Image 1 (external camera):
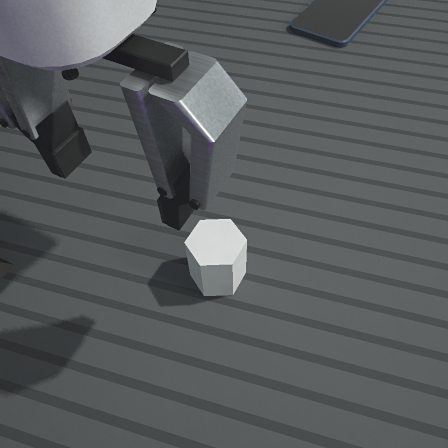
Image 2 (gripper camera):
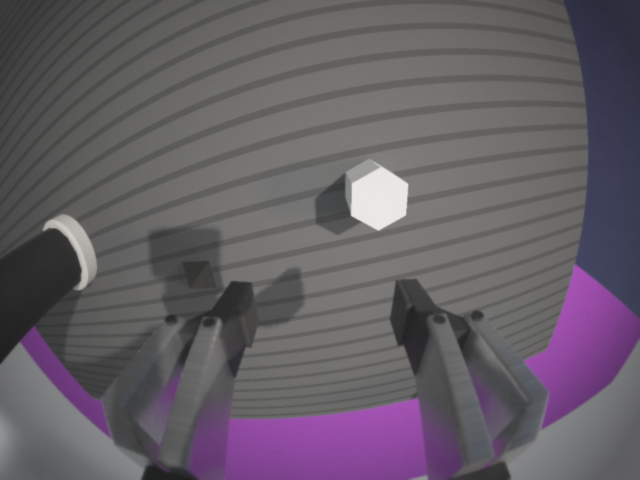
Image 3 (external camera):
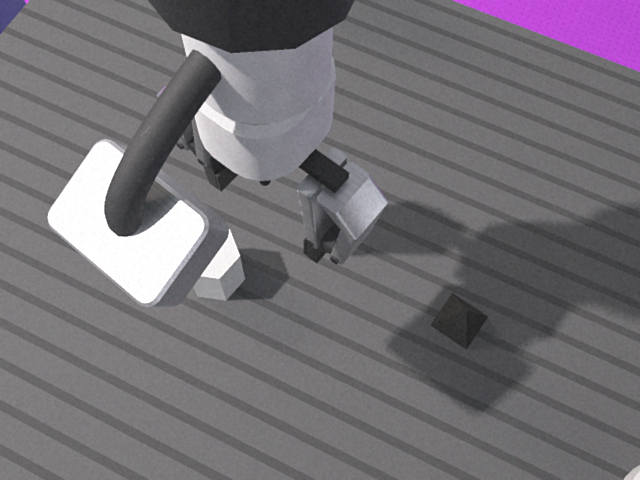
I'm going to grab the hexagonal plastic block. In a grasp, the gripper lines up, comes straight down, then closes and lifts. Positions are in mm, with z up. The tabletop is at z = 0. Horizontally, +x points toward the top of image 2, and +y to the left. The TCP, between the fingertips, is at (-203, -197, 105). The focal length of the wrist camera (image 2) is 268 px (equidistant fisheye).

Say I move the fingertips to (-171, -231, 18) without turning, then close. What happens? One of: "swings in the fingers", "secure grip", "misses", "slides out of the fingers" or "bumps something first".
secure grip

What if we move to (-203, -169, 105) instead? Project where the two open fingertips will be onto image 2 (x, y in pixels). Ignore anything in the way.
(198, 299) and (328, 301)

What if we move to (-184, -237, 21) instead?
(339, 204) and (421, 205)

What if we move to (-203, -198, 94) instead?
(264, 288) and (390, 286)

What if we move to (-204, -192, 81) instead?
(256, 276) and (372, 275)
